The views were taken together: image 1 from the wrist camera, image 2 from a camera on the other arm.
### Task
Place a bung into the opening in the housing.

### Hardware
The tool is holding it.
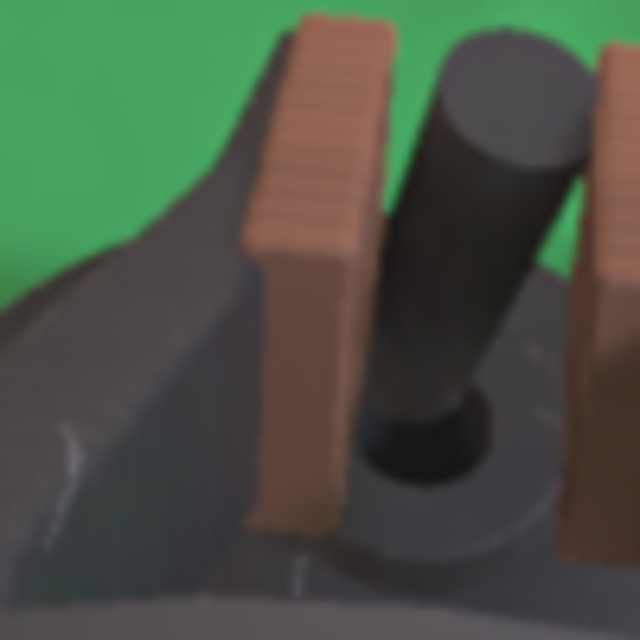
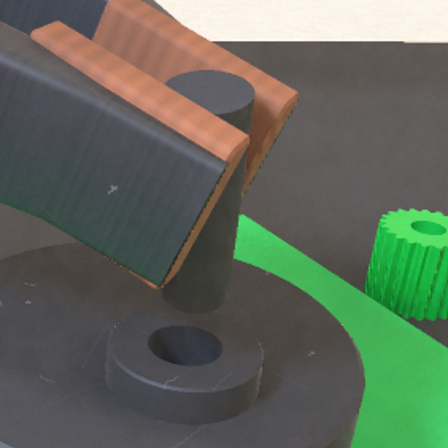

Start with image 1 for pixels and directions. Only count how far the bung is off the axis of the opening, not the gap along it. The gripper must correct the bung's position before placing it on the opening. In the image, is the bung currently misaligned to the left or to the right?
To the left

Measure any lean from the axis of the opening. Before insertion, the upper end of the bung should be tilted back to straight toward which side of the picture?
Left

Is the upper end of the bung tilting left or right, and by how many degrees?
Right, 11.6 degrees
